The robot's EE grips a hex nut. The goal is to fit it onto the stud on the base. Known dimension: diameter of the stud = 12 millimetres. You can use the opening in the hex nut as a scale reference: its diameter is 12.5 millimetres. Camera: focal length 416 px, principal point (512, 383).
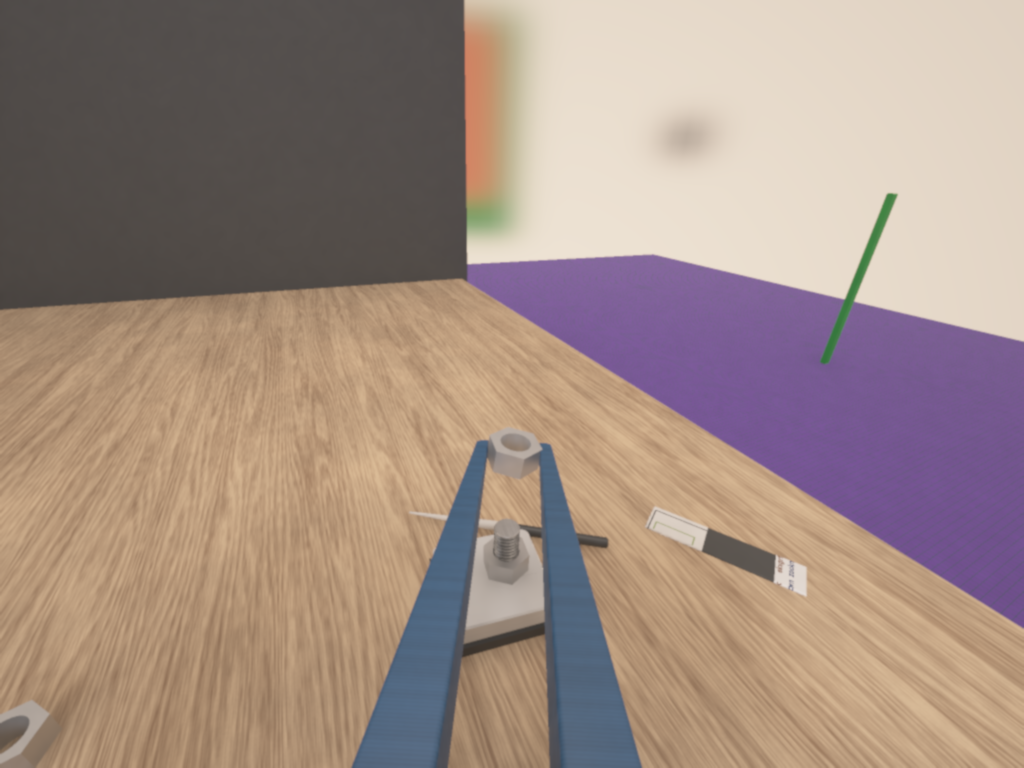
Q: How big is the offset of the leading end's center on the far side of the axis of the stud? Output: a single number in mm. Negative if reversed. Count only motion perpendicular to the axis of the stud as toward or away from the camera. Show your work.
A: Leading end at (511, 462), stud at (507, 527)
Gap along the axis ≈ 36.3 mm
Pushed straight on, it lands at (508, 527)
Its miss has a component of 0.3 px to the far side
Scale that way ≈ 1.67 px/mm
Offset = 0.3 / 1.67 = 0.2 mm
Answer: 0.2
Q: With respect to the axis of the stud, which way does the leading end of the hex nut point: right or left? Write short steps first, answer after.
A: Leading end at (511, 462)
10 mm back along its center line: (515, 442)
If it were straight, that would be at (512, 442)
The difference has a component of 3.2 px right
At about 2.48 px/mm, that's 3.2 / 2.48 = 1.3 mm
Its rear end leans asin(1.3 / 10) = 7° that way, so its leading end points left
Answer: left
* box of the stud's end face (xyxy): [494, 518, 519, 537]
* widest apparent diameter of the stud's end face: 25 px
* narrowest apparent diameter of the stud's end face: 19 px
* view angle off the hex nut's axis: 53°
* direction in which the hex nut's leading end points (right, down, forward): [-0.16, 0.88, 0.44]
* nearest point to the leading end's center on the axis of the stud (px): (509, 462)
